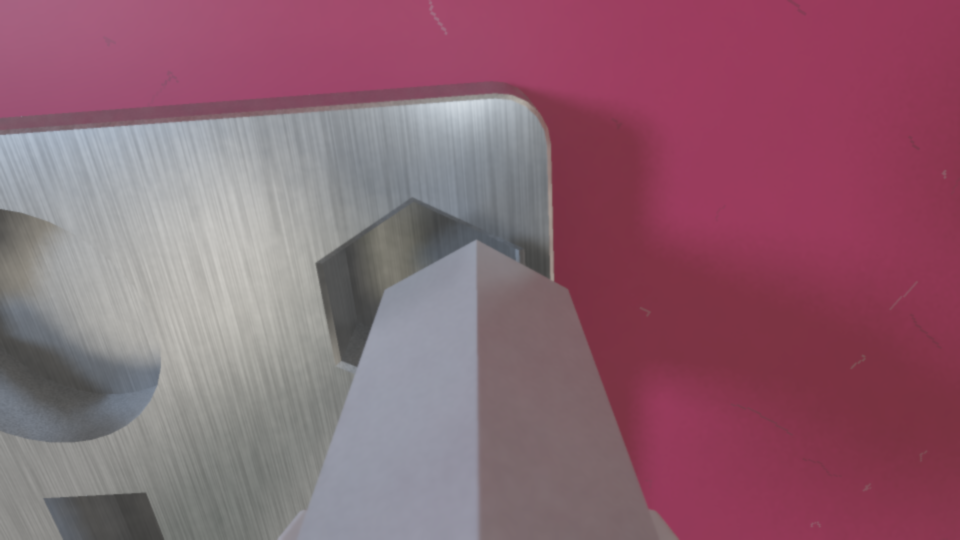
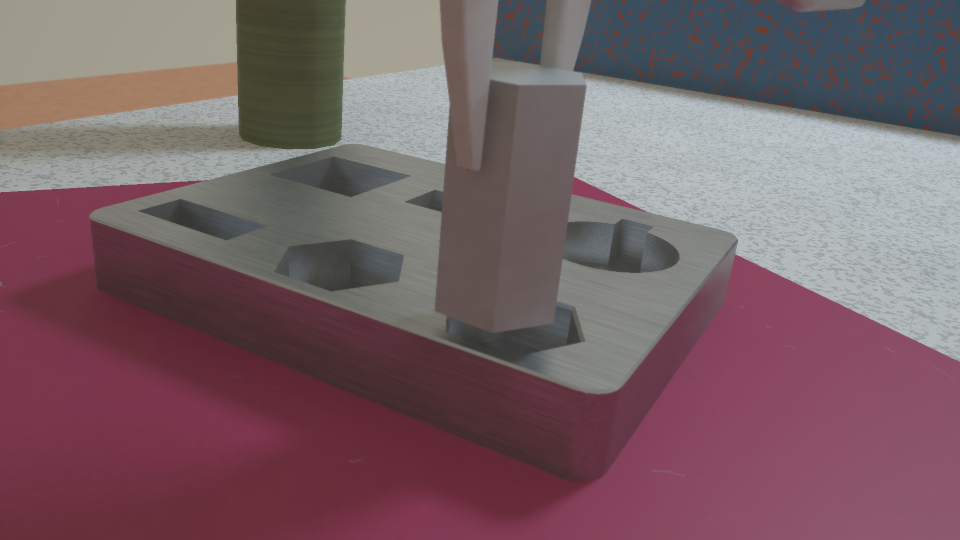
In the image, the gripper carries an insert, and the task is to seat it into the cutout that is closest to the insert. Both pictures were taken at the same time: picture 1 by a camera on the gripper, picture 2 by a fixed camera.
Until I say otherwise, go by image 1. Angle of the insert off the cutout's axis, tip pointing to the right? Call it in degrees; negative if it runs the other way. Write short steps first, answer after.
Tip at (476, 335)
30 mm back along its center line: (477, 447)
If it were straight, that would be at (475, 447)
The difference has a component of 1.9 px to the right
At about 7.56 px/mm, that's 1.9 / 7.56 = 0.3 mm
Its back end leans asin(0.3 / 30) = 1° that way, so its tip points to the left
Final answer: -1
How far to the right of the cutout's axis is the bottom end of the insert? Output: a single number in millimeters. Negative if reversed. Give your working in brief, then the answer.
Tip at (476, 335), cutout at (425, 310)
Gap along the axis ≈ 8.1 mm
Pushed straight in, it lands at (476, 315)
Its miss has a component of 51.2 px to the right
Scale that way ≈ 5.16 px/mm
Offset = 51.2 / 5.16 = 9.9 mm
Final answer: 9.9
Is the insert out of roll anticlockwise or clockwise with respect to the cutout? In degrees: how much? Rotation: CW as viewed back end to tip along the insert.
4° clockwise
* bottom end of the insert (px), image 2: (495, 302)
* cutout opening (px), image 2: (513, 318)
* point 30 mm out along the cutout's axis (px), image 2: (525, 221)
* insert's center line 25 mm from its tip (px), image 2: (504, 217)
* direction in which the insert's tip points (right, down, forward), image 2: [-0.09, 0.92, 0.39]
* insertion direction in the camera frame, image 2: [-0.09, 0.92, 0.38]
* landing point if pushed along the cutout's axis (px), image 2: (492, 328)
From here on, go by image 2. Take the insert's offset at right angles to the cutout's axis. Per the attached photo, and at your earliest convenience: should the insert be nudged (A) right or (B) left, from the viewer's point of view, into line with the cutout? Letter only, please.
A
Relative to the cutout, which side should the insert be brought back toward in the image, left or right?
Right
